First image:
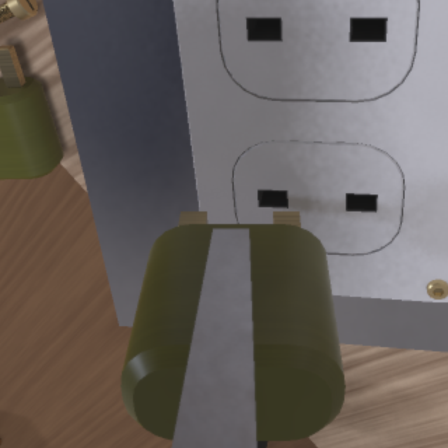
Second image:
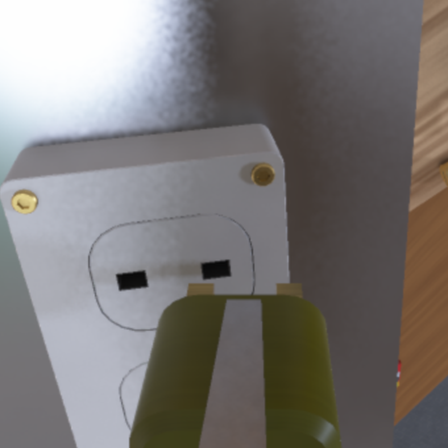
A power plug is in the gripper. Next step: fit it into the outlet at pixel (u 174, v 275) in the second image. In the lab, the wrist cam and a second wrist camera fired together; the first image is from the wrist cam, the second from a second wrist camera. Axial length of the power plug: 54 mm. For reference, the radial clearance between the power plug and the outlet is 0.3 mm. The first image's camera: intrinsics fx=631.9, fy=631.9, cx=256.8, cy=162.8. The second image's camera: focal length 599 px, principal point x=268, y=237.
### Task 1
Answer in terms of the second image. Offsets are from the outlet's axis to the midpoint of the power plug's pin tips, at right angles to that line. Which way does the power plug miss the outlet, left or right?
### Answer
right
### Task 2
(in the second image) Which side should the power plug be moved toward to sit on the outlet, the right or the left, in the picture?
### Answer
left
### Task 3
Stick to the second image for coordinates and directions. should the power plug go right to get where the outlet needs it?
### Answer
no
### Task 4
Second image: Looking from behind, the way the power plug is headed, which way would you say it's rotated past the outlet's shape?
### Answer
Clockwise.
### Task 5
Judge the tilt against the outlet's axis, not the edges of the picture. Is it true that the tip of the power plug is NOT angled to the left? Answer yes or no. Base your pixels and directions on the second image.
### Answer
yes
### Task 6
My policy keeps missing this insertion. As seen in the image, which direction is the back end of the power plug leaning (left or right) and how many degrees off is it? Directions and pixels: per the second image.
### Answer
Left, 9 degrees
